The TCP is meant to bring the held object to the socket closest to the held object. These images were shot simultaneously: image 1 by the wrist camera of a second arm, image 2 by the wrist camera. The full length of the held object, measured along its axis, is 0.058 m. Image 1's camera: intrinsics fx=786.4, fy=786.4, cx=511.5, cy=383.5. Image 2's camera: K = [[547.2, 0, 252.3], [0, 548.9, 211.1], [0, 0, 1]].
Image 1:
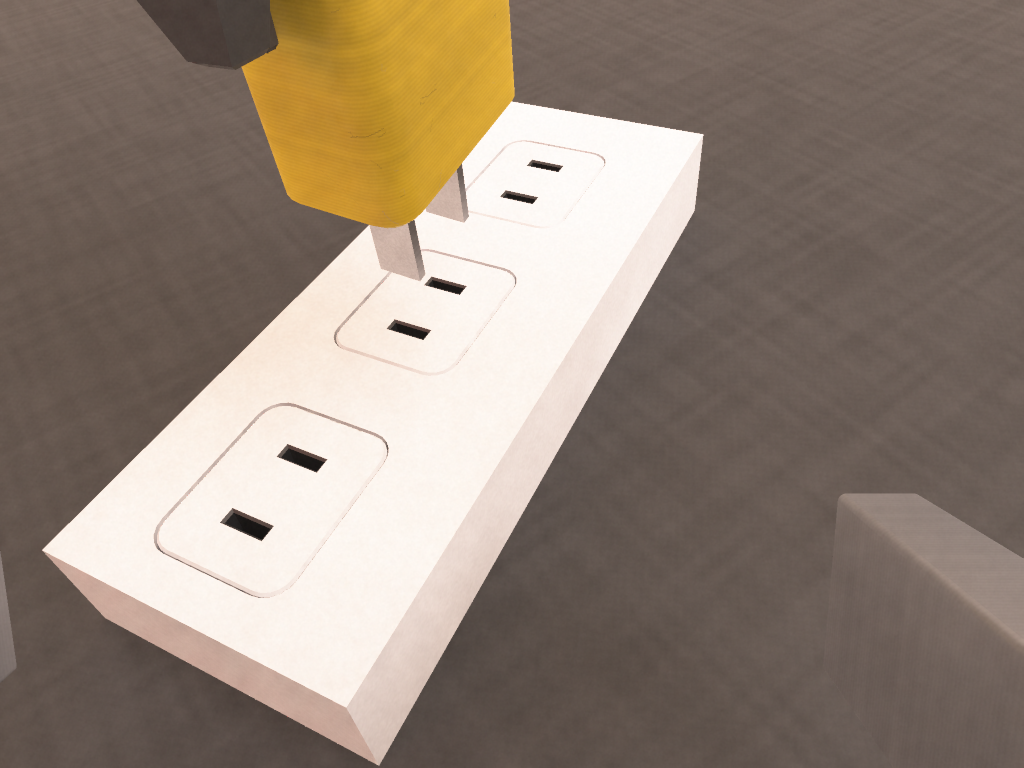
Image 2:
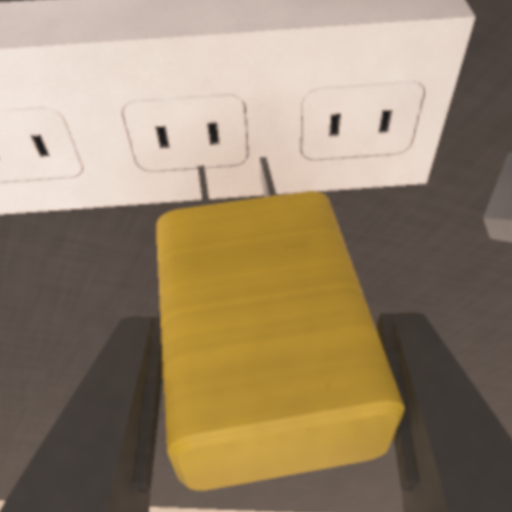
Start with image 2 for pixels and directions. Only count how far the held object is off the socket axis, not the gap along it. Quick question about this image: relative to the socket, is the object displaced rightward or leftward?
It's displaced rightward.

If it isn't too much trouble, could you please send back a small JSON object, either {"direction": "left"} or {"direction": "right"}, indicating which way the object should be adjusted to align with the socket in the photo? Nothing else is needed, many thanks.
{"direction": "left"}

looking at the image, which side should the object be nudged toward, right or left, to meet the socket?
left

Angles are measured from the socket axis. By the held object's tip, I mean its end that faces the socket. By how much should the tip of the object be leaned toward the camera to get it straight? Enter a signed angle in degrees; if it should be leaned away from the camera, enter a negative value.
4°

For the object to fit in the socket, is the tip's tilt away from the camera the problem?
Yes

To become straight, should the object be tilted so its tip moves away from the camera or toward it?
It should be tilted so its tip moves toward the camera.

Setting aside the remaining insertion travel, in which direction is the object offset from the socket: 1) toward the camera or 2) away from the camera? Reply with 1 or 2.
1

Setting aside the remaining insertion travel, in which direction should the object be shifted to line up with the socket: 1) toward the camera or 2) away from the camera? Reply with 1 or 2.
2

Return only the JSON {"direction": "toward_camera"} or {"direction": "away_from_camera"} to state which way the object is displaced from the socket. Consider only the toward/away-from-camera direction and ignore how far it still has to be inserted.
{"direction": "toward_camera"}

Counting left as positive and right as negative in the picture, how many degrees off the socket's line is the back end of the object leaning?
-5°

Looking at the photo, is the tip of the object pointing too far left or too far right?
It's pointing too far left.
